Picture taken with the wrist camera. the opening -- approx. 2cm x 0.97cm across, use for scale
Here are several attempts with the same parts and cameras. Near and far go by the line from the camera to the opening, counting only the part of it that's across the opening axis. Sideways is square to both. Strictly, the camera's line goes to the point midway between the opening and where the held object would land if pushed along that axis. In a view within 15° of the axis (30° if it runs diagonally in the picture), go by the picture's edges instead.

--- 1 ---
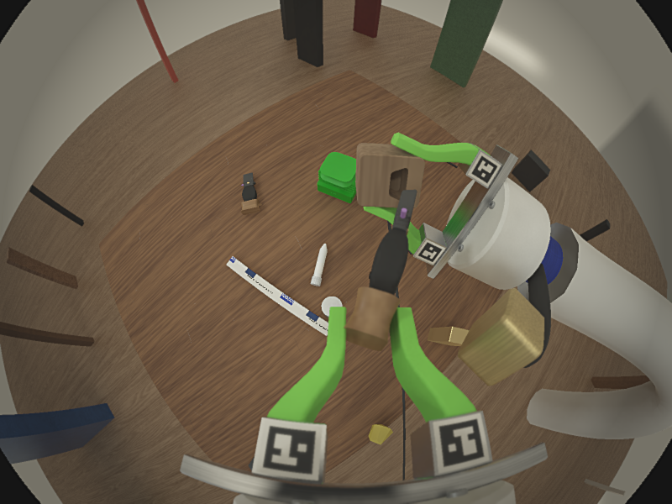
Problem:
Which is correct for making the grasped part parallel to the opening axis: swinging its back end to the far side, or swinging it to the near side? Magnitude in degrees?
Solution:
9 degrees to the near side

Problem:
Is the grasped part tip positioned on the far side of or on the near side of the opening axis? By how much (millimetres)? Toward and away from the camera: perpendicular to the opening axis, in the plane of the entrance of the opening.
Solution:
5 mm to the far side

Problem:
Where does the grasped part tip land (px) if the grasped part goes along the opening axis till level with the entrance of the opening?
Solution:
(403, 191)

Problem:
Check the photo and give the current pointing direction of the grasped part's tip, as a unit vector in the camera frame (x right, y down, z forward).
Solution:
[0.37, -0.80, 0.47]

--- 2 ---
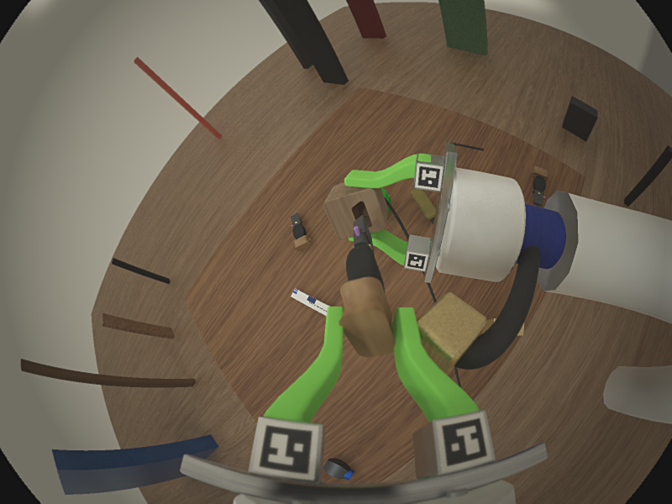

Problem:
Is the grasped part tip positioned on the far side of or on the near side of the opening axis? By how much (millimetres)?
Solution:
1 mm to the near side

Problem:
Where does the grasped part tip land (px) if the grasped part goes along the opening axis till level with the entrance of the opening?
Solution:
(364, 214)

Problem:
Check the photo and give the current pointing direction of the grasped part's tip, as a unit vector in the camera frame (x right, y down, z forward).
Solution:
[0.05, -0.58, 0.81]

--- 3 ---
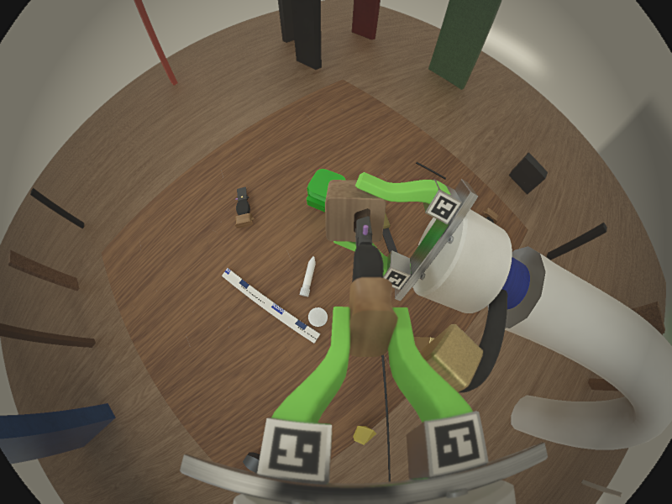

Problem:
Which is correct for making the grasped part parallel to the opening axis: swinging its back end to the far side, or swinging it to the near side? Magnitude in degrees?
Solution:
0 degrees

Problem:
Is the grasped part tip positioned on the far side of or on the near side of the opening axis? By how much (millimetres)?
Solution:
0 mm

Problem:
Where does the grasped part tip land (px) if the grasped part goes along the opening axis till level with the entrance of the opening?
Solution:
(361, 222)

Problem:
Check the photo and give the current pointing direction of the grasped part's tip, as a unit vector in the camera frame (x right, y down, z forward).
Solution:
[0.05, -0.58, 0.81]
